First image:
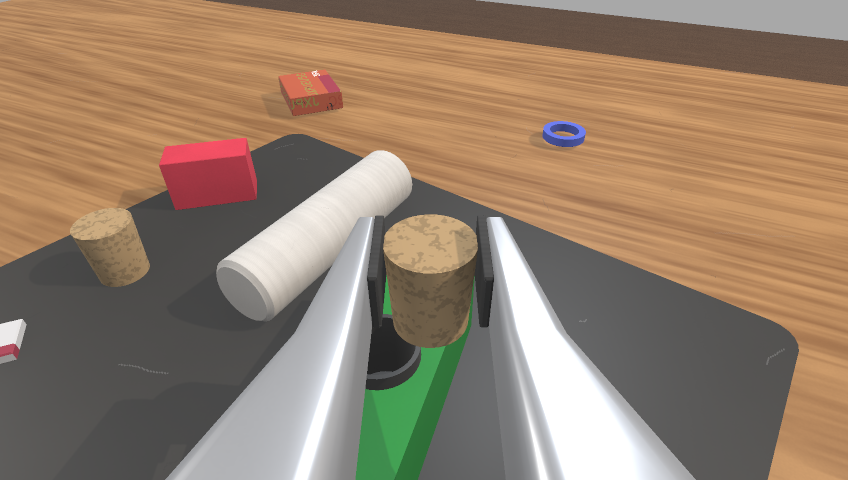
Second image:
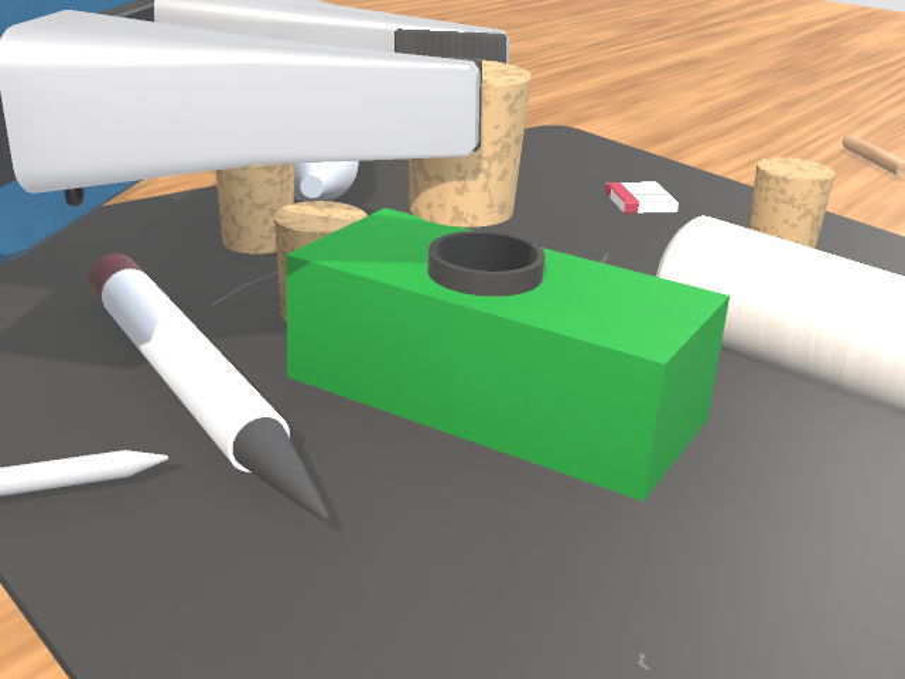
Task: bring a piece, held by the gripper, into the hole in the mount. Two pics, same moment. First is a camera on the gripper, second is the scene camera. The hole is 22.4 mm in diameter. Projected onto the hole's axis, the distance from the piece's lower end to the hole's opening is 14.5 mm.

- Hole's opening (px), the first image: (378, 344)
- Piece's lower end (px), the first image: (430, 318)
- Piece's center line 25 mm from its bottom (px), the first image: (430, 248)
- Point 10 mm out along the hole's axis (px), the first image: (376, 321)
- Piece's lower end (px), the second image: (461, 208)
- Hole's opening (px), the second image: (486, 251)
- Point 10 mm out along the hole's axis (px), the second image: (490, 207)
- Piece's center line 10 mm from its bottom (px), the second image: (464, 160)
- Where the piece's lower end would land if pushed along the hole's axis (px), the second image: (456, 275)
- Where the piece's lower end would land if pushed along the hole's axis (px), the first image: (430, 352)
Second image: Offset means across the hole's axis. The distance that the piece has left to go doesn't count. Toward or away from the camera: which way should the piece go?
Away from the camera
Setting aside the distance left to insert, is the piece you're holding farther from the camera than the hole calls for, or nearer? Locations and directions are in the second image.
Nearer
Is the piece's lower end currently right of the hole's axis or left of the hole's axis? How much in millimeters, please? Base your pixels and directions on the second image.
Left, 6.0 mm
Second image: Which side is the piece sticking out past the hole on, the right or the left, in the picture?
left
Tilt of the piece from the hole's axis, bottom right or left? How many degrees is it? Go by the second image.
0°
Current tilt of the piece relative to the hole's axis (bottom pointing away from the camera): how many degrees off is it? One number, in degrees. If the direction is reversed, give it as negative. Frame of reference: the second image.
0
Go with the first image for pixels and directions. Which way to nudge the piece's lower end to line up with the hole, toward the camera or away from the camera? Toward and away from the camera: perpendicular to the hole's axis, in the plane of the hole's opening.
Away
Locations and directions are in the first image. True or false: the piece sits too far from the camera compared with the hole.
False
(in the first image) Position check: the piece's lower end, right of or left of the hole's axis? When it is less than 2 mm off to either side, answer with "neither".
Right
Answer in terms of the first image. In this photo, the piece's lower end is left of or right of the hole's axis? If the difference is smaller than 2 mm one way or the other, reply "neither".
Right
